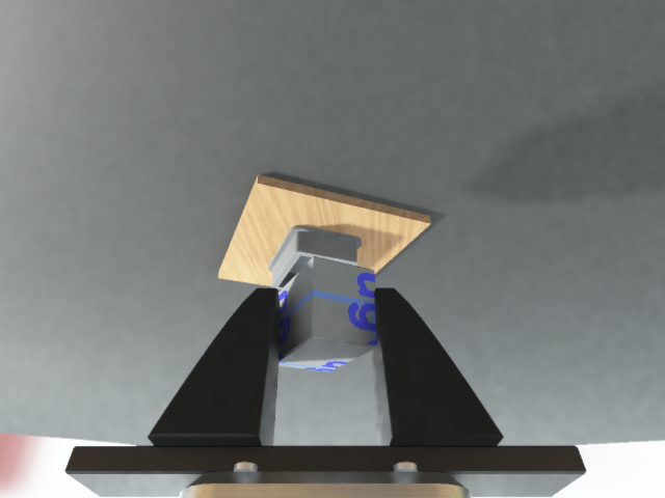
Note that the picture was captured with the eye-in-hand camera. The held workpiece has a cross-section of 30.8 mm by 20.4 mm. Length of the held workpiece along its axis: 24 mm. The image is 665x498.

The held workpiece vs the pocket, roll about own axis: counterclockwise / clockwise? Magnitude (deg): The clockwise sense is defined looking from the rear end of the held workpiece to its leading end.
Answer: 4° clockwise
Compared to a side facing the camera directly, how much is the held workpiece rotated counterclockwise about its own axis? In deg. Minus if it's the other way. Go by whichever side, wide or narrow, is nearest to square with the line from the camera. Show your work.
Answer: Across its leading end, its midline runs from (294, 276) to (348, 287)
Square to the camera, that would run from (292, 282) to (352, 282)
So it's rolled about 25° clockwise
So: -25
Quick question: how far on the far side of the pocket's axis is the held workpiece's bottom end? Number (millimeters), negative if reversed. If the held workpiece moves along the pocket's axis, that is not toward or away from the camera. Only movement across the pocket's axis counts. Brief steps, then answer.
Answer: Leading end at (322, 282), pocket at (312, 276)
Gap along the axis ≈ 21.3 mm
Pushed straight in, it lands at (322, 226)
Its miss has a component of 49.2 px closer to the camera
Scale that way ≈ 1.25 px/mm
Offset = 49.2 / 1.25 = 39.4 mm
So: -39.4
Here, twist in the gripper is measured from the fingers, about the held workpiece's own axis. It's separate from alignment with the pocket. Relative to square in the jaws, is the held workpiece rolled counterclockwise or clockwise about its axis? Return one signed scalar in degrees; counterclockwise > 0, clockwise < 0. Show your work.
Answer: Across its leading end, its midline runs from (294, 276) to (348, 287)
Square in the fingers, that would run from (292, 282) to (352, 282)
So it's rolled about 26° clockwise
So: -26
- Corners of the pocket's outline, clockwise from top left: (300, 255), (350, 264), (322, 293), (278, 286)
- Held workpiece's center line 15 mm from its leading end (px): (322, 326)
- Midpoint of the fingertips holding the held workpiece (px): (325, 302)
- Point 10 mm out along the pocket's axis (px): (311, 298)
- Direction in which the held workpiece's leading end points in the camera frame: [0.00, -0.87, 0.48]
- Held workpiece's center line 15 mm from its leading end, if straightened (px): (322, 326)
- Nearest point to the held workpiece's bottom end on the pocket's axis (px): (311, 324)
